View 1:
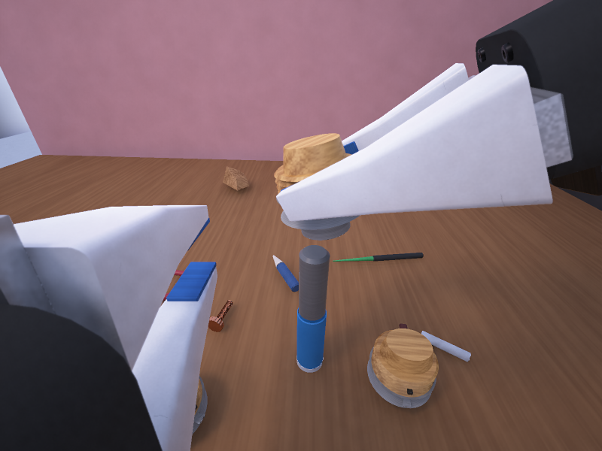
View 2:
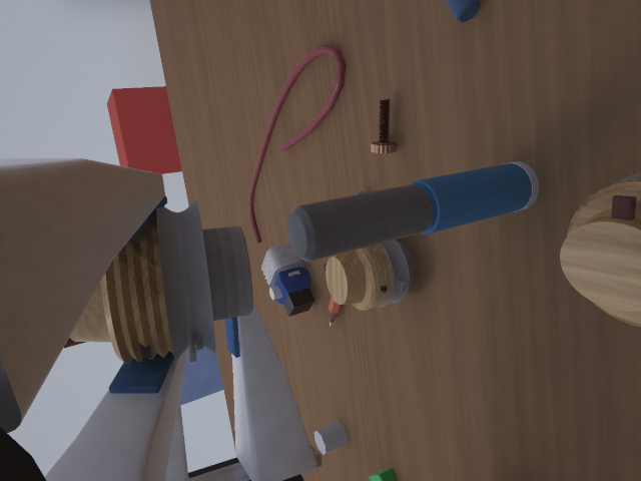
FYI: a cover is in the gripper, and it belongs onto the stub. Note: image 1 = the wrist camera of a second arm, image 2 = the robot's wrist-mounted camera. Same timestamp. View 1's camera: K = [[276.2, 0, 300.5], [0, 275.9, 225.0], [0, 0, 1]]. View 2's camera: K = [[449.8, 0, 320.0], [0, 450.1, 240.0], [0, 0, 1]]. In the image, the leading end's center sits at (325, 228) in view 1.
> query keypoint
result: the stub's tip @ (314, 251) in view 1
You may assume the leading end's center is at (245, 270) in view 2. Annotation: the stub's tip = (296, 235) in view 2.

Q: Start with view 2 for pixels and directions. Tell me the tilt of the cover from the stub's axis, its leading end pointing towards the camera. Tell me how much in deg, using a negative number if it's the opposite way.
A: 10
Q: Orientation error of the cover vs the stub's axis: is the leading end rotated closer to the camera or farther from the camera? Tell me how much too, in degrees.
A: Closer, 10°
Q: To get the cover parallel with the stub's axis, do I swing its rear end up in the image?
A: No
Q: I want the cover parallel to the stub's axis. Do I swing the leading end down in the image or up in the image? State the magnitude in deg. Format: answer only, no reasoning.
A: Up, 6°
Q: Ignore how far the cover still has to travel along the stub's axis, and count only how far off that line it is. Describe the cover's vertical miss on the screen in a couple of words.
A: Too far down
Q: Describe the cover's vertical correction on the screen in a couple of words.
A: Move it up
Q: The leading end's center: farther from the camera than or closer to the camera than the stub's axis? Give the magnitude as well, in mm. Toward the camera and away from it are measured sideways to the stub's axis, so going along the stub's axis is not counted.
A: Closer, 3.9 mm
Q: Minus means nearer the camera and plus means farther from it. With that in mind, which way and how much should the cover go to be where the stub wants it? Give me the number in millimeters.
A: +3.9 mm
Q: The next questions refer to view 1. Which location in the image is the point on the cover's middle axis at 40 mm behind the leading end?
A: (313, 153)
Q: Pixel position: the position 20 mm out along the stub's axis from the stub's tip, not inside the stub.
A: (315, 222)
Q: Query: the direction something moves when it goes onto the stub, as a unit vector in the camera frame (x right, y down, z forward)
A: [-0.01, 0.86, 0.51]
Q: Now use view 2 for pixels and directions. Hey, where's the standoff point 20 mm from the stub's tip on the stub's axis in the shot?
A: (236, 248)
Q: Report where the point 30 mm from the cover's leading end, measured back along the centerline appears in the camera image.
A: (134, 284)
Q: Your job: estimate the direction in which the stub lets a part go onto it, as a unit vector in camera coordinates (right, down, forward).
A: [0.87, -0.20, 0.45]
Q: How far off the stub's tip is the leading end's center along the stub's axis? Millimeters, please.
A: 20.1 mm
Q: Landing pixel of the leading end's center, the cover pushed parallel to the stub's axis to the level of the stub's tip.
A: (306, 254)
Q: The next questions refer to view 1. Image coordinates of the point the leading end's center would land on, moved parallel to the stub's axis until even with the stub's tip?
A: (323, 258)
